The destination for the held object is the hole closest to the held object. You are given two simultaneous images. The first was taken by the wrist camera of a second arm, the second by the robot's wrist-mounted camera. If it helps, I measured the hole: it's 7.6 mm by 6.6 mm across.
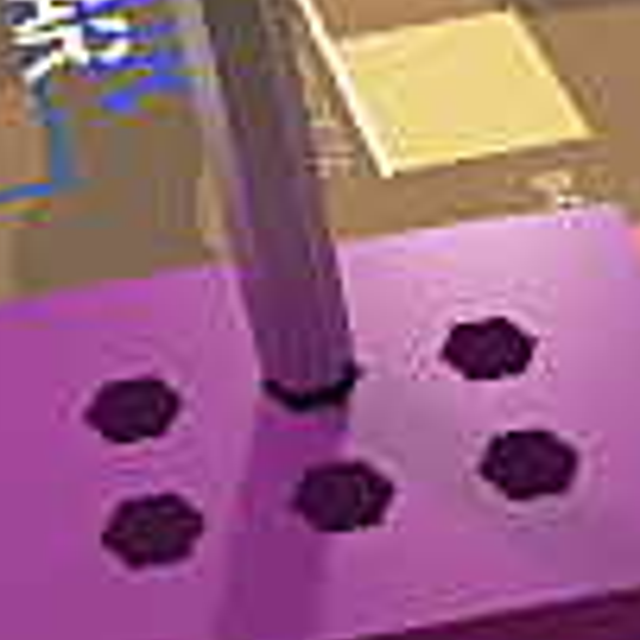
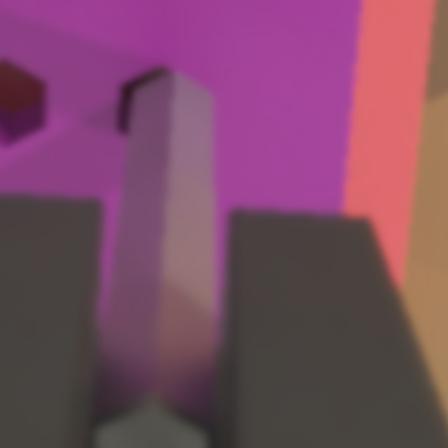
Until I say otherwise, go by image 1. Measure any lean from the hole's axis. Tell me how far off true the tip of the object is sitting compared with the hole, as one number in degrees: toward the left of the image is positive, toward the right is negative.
-5°

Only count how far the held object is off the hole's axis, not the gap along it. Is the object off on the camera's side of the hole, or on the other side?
the other side

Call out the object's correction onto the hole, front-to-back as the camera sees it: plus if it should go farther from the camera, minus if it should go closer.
-1 mm
